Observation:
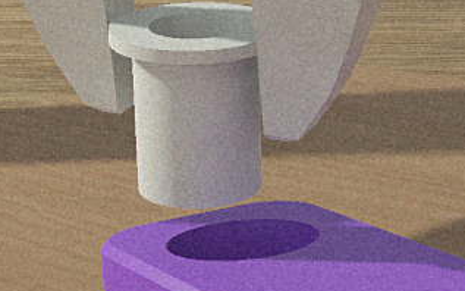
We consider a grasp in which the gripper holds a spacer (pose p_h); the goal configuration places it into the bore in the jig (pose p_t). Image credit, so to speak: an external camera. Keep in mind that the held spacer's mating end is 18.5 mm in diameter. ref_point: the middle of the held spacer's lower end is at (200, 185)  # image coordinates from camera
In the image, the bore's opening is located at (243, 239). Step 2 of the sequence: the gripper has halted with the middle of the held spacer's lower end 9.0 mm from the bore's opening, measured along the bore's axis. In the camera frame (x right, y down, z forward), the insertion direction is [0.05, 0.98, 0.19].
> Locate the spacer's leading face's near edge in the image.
(201, 208)
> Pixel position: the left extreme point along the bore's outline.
(166, 245)
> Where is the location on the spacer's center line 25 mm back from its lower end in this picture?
(194, 26)
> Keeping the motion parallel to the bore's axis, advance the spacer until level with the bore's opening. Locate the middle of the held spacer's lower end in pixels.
(205, 242)
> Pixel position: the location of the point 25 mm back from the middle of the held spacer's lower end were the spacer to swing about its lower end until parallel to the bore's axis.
(187, 21)
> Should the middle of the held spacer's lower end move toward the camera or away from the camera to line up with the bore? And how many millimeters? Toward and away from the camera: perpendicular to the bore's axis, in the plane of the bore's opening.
0.0 mm
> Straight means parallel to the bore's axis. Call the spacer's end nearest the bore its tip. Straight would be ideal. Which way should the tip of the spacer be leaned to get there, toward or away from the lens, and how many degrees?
Toward the lens, 9°
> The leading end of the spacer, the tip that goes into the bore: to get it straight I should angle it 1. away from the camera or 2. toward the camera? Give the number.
2
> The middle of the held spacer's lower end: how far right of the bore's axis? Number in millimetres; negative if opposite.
-5.8
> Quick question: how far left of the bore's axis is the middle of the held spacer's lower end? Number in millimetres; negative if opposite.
5.8
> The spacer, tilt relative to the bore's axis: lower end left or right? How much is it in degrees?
Left, 2°
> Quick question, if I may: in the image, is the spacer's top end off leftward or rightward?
It is off 2° rightward.
